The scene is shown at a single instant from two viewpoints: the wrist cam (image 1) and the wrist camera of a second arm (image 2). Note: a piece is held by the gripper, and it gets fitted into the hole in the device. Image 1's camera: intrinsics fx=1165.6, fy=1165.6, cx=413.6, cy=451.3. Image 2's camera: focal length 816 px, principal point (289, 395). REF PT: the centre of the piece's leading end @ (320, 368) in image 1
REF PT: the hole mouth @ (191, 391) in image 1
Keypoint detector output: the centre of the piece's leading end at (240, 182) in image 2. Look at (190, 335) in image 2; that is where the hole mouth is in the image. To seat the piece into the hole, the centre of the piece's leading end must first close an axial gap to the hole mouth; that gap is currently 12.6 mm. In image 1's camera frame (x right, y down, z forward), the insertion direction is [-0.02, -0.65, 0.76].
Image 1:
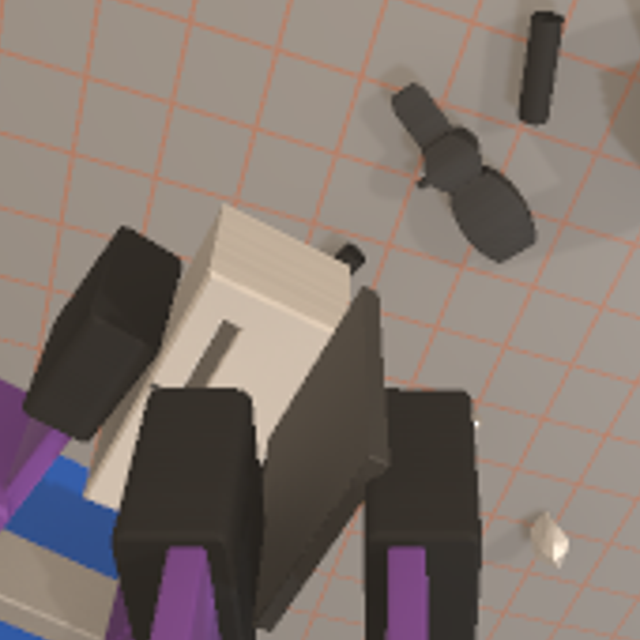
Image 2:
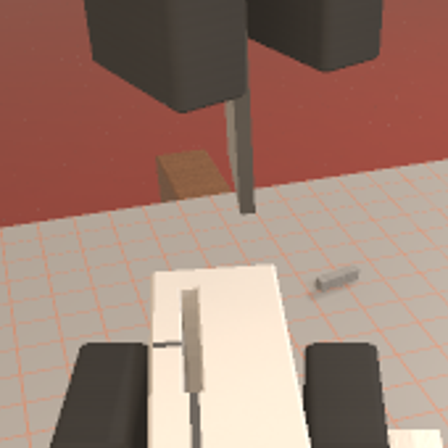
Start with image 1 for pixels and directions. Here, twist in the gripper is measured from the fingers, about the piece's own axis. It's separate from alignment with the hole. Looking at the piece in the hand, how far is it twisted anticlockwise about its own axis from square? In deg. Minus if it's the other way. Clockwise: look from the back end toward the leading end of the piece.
-30
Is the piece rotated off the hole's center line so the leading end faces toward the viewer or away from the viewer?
Away
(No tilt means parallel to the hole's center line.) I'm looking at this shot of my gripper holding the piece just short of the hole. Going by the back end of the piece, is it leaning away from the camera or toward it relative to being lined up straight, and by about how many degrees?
Toward the camera, 4°
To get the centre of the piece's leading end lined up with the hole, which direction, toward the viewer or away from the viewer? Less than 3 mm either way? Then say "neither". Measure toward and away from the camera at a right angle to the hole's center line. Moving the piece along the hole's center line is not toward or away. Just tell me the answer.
Away
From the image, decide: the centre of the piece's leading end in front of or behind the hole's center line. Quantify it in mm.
16.1 mm in front
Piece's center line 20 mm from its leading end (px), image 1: (318, 473)
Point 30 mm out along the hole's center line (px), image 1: (158, 554)
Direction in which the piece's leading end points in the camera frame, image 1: [-0.05, -0.59, 0.80]
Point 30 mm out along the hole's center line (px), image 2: (168, 122)
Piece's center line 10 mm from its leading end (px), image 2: (237, 113)
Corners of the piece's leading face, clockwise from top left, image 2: (228, 154), (241, 153), (255, 214), (240, 215)
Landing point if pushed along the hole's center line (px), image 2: (244, 256)
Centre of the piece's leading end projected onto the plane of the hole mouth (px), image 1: (324, 308)
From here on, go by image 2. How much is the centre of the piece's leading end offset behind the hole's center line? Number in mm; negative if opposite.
20.3
